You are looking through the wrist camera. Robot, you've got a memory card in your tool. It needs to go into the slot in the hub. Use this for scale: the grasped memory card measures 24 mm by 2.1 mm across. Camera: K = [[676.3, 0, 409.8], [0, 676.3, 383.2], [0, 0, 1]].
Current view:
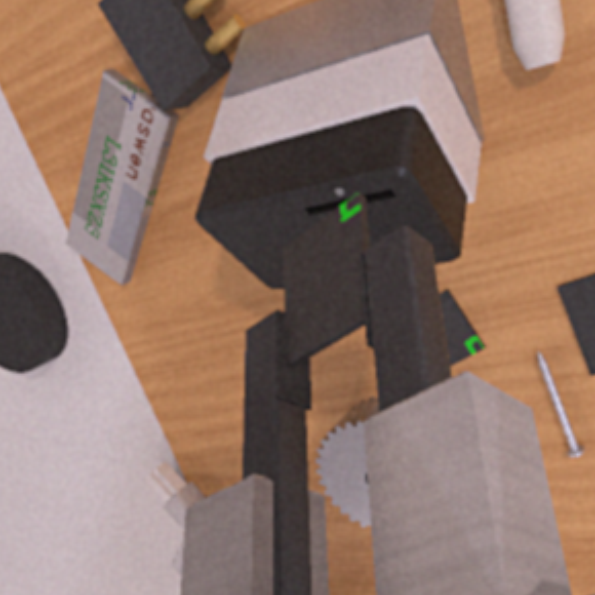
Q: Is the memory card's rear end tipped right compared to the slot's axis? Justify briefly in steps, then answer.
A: Leading end at (322, 222)
30 mm back along its center line: (328, 335)
If it were straight, that would be at (296, 341)
The difference has a component of 29.8 px right
At about 5.01 px/mm, that's 29.8 / 5.01 = 5.9 mm
Its rear end leans asin(5.9 / 30) = 11° that way, so its leading end points left
Answer: yes

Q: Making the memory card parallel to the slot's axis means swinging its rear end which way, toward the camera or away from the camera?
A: away

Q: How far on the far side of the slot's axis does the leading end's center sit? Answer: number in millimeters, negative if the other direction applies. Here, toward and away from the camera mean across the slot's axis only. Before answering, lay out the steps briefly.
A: Leading end at (322, 222), slot at (348, 202)
Gap along the axis ≈ 14.8 mm
Pushed straight in, it lands at (334, 171)
Its miss has a component of 27.1 px toward the camera
Scale that way ≈ 2.72 px/mm
Offset = 27.1 / 2.72 = 10.0 mm
Answer: -10.0

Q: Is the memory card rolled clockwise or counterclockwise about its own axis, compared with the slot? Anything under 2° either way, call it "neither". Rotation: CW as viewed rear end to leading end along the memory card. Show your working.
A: Across its leading end, its midline runs from (286, 249) to (362, 194)
Matched to the slot, that would run from (277, 242) to (370, 202)
So it's rolled about 15° counterclockwise
Answer: counterclockwise
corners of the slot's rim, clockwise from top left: (303, 208), (391, 188), (396, 197), (309, 215)
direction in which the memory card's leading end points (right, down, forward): [-0.10, -0.87, 0.49]
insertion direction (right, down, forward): [0.13, -0.91, 0.41]
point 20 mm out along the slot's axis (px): (334, 271)
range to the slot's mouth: 17.2 cm
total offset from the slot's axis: 11.1 mm
